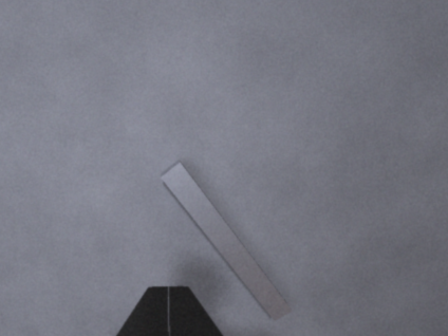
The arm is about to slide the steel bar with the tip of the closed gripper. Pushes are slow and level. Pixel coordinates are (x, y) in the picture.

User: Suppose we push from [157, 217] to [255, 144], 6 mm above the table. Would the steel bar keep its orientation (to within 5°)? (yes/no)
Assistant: no
